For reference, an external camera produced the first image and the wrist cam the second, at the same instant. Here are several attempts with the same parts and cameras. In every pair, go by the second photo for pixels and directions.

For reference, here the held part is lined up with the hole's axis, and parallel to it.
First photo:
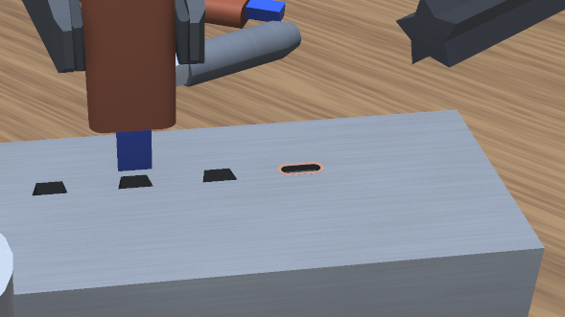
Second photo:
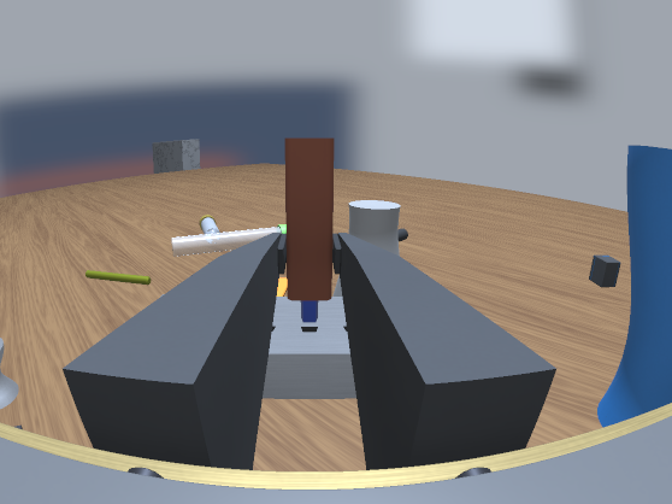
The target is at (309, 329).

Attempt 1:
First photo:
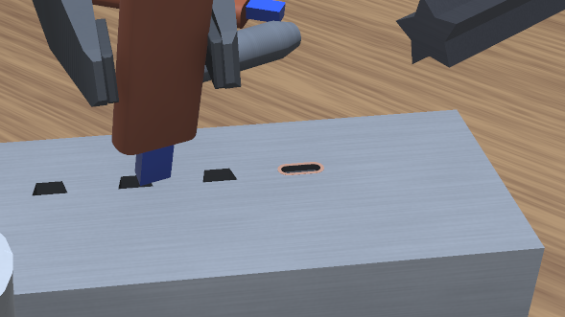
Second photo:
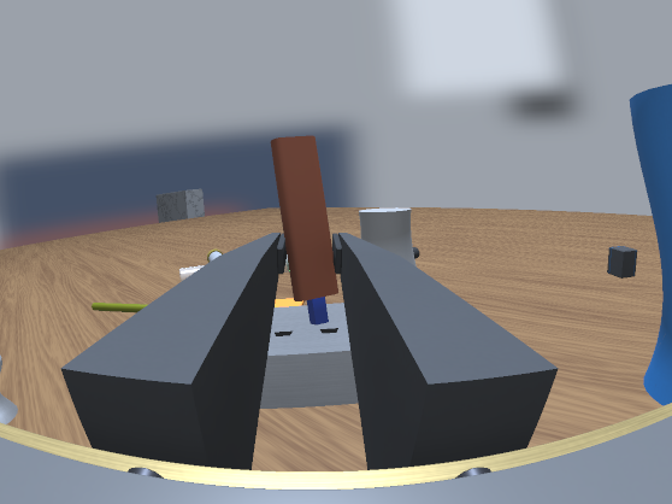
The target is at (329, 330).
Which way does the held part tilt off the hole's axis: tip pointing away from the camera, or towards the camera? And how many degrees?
8° towards

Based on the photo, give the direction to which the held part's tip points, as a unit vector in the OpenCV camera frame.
[0.15, 0.99, 0.03]

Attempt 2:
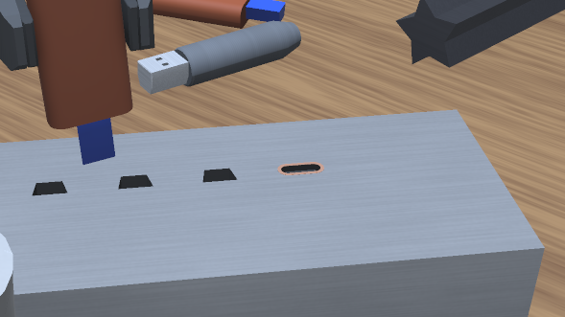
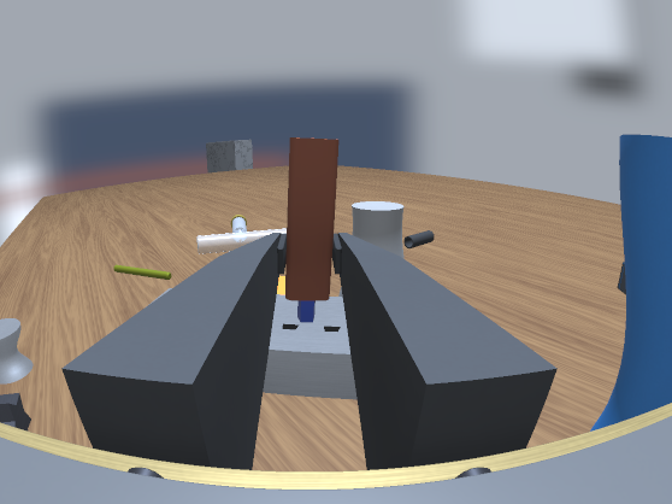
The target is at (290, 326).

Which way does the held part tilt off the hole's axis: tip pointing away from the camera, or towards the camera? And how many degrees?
1° away

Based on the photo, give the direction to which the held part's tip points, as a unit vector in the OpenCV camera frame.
[-0.04, 0.95, 0.30]

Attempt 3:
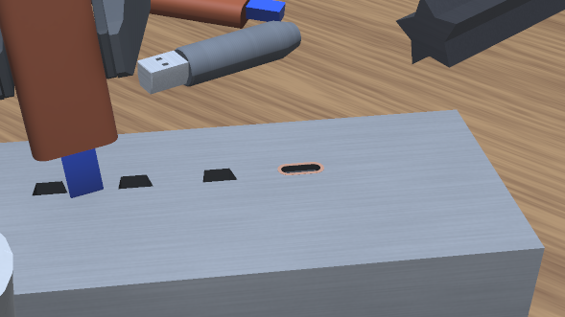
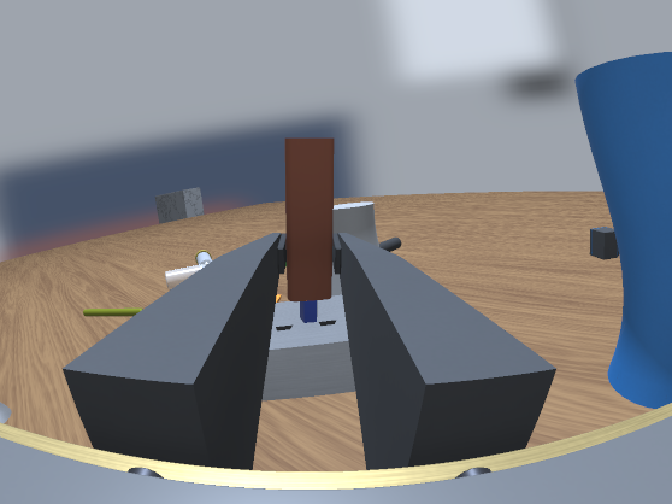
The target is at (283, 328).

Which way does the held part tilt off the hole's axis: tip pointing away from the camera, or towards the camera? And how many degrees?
7° away

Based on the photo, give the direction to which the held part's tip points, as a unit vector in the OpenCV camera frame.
[0.00, 0.96, 0.29]

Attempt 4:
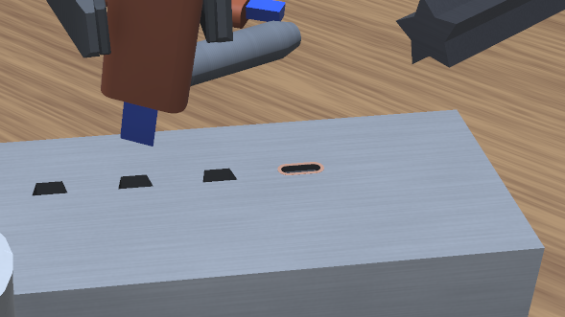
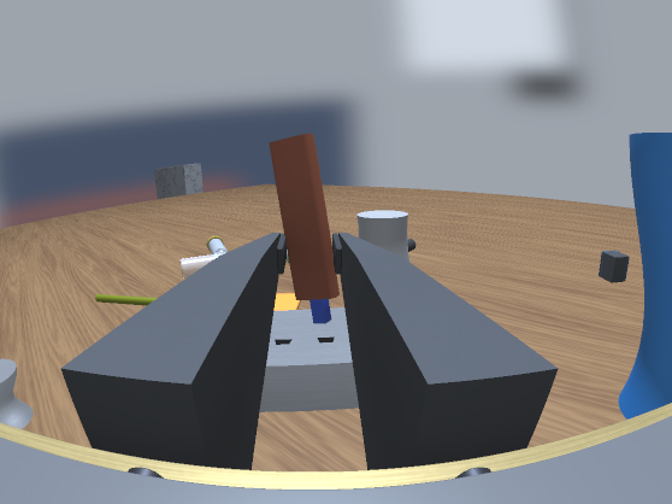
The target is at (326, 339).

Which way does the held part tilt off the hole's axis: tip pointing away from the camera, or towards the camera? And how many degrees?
6° towards

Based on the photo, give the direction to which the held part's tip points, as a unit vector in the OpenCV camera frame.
[0.16, 0.98, 0.13]

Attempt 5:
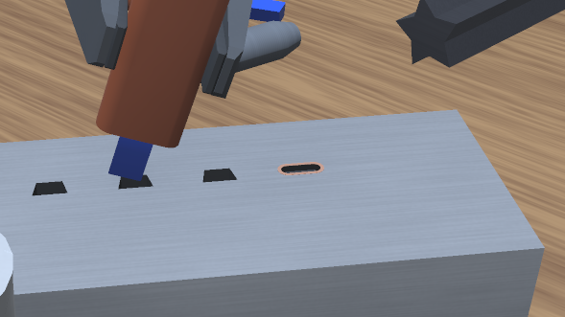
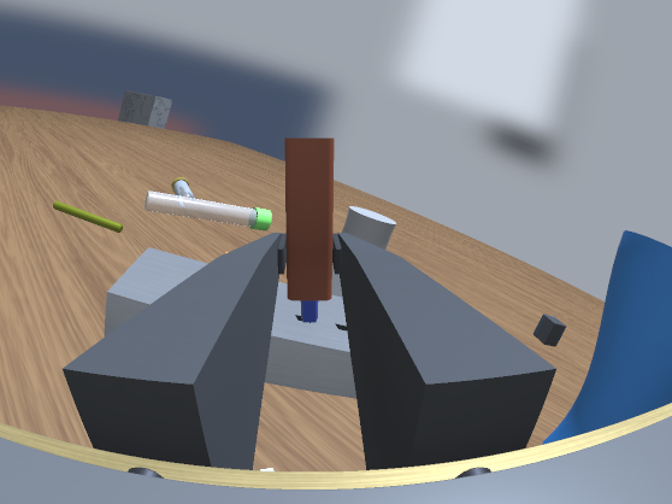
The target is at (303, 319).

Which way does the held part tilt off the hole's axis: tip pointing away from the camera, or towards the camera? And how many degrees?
3° away

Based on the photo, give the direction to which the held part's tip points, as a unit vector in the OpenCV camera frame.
[0.00, 0.96, 0.29]
